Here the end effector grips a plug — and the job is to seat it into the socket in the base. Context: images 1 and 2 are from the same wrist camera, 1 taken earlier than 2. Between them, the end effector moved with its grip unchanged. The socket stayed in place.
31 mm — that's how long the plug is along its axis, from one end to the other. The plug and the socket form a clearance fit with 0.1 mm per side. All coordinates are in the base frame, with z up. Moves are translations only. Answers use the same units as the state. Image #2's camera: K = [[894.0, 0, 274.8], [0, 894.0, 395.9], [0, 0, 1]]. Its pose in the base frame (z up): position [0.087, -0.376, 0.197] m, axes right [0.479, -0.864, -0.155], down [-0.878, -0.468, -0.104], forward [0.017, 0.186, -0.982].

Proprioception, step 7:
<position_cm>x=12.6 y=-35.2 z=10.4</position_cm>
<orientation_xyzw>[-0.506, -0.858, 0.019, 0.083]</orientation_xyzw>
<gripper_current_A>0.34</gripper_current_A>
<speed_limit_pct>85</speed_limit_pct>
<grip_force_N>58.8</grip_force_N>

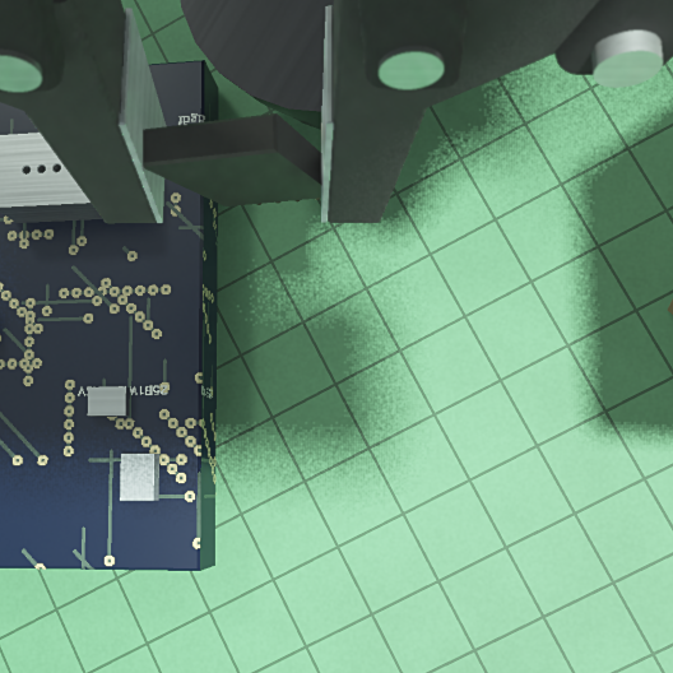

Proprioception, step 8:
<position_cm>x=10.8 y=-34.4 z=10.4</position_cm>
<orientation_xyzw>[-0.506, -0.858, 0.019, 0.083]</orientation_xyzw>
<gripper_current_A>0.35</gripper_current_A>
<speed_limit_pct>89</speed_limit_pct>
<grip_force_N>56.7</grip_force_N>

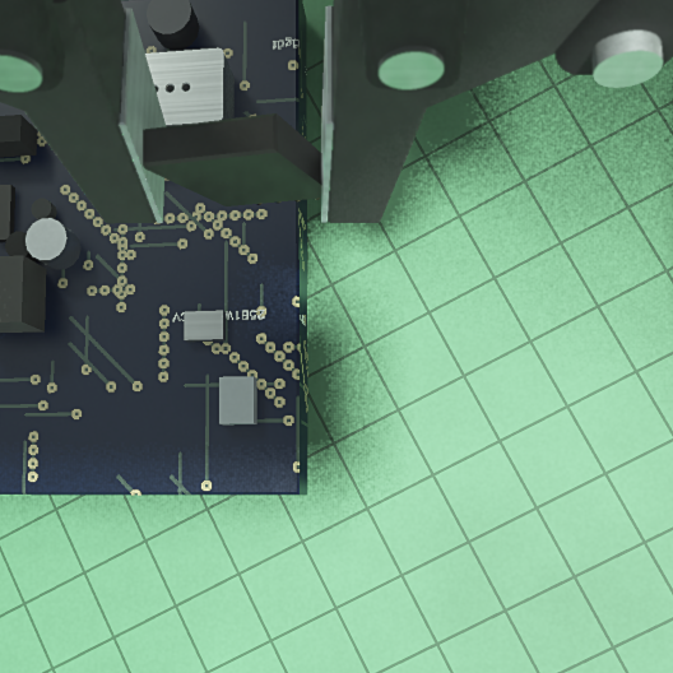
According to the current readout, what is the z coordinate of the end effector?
10.4

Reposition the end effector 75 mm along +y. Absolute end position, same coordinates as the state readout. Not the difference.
x=10.8 y=-26.9 z=10.4

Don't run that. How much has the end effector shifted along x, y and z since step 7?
x=-1.8 y=0.8 z=0.0

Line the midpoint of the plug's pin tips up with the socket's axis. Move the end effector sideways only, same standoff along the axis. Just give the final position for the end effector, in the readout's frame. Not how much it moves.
x=11.8 y=-30.9 z=10.4
